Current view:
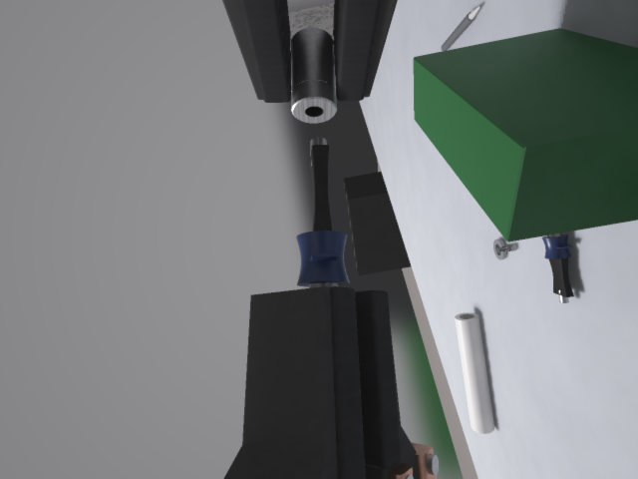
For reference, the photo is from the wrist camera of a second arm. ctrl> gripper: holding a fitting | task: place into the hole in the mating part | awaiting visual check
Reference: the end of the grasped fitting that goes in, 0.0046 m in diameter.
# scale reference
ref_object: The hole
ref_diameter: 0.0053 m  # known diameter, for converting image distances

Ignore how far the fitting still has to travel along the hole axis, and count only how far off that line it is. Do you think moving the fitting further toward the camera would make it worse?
Yes
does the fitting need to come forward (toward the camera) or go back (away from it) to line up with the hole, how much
back, 3.3 mm
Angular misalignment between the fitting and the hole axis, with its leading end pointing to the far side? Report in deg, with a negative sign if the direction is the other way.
0.0
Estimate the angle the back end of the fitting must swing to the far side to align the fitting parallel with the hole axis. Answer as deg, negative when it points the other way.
0.0
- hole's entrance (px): (314, 111)
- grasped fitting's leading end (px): (318, 141)
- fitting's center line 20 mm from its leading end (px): (320, 208)
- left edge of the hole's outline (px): (305, 112)
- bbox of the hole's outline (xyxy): [305, 106, 323, 116]
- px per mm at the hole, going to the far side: 1.9
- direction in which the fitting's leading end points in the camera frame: [-0.03, -0.97, 0.24]
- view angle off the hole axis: 57.2°
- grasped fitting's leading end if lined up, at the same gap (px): (315, 146)
